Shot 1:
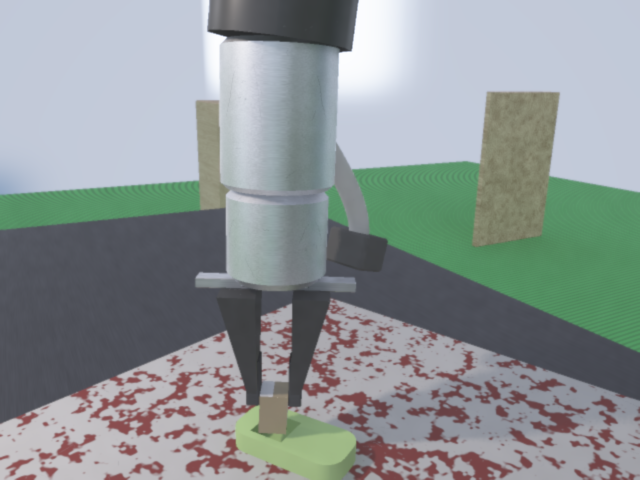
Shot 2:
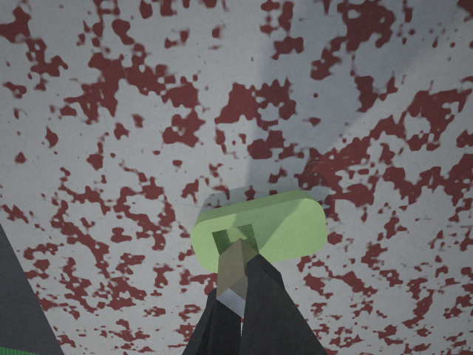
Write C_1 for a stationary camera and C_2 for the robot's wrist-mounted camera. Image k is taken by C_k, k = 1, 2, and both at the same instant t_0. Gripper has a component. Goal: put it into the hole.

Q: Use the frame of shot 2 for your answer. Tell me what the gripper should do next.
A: Tilt the component's tail end 4° left, pivoting on its tip. Roll it 30° clockwise, as seen from its tail end. Move the component 3.9 mm toward the camera. Then push it straight in.
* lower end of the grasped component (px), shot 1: [273, 424]
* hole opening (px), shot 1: [275, 426]
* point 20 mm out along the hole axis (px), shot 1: [275, 398]
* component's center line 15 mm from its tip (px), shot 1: [274, 404]
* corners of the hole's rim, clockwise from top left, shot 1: [250, 430], [271, 412], [301, 422], [281, 442]
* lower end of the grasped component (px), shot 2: [239, 255]
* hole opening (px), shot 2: [236, 245]
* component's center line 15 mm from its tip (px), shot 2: [242, 277]
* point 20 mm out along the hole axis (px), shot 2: [236, 272]
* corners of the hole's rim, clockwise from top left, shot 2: [211, 232], [251, 223], [260, 257], [222, 265]
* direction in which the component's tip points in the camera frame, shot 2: [-0.05, -0.27, 0.96]
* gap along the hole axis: 4.2 mm
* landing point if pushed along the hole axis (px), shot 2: [239, 250]
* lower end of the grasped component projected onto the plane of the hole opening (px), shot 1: [273, 430]
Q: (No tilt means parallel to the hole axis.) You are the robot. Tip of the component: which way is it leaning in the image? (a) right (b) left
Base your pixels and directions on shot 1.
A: b
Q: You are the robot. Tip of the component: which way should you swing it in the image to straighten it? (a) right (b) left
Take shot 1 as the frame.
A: a
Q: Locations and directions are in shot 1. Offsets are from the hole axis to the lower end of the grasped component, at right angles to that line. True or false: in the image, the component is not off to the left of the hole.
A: False
